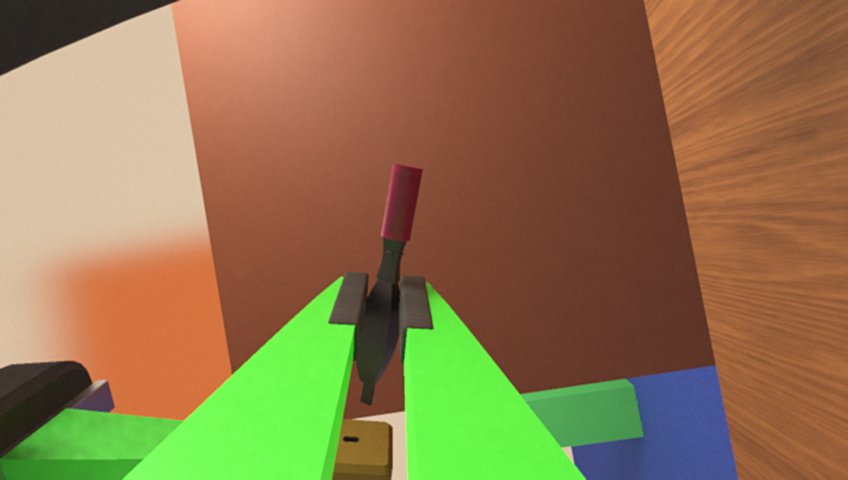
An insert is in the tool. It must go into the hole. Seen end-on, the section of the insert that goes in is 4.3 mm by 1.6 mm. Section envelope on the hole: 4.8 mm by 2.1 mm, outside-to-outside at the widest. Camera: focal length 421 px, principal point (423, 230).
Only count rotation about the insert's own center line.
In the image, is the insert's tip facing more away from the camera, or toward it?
away
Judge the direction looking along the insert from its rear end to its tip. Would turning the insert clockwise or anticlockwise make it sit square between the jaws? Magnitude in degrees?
anticlockwise, 25.5 deg
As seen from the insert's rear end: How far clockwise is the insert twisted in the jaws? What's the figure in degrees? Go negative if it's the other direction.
25.5
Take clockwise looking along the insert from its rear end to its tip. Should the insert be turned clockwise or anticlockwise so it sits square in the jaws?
anticlockwise
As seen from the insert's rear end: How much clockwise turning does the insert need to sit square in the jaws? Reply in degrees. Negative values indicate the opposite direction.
-25.5
